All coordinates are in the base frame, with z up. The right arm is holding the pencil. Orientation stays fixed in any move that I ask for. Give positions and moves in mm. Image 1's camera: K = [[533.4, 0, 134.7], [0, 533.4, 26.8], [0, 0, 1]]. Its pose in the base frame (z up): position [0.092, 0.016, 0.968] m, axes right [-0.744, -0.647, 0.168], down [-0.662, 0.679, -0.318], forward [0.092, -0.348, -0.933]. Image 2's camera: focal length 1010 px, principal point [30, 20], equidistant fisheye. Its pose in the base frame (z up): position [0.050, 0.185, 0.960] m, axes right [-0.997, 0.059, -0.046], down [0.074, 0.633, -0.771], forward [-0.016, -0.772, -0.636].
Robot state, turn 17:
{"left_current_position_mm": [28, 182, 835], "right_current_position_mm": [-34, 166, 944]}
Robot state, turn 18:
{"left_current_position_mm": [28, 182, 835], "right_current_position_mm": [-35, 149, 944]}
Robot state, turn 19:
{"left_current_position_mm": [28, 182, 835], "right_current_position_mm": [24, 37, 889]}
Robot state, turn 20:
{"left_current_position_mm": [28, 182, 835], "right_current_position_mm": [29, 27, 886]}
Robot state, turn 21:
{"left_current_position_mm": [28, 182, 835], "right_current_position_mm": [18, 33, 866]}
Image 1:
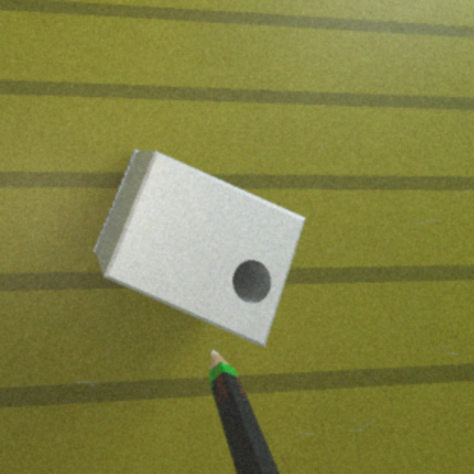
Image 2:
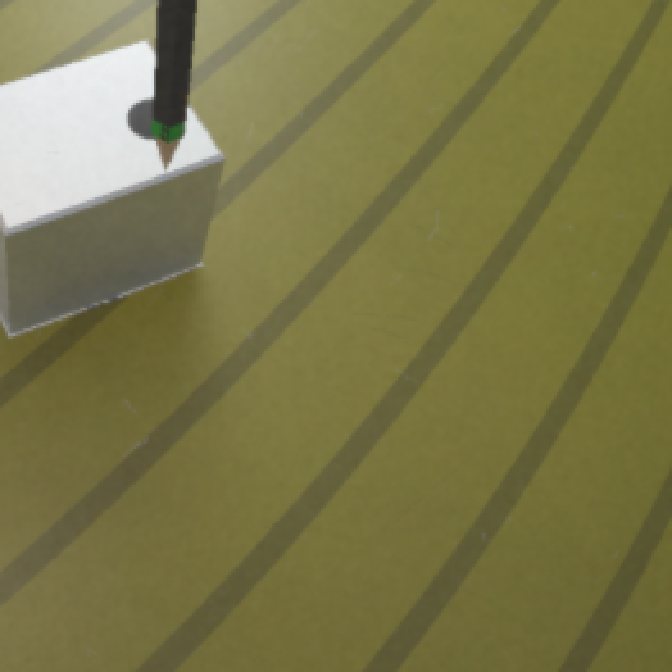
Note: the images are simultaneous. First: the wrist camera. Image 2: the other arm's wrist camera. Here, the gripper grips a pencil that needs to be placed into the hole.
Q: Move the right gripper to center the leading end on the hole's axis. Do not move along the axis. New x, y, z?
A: [16, 6, 869]

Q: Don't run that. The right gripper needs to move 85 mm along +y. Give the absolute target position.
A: [18, 118, 866]
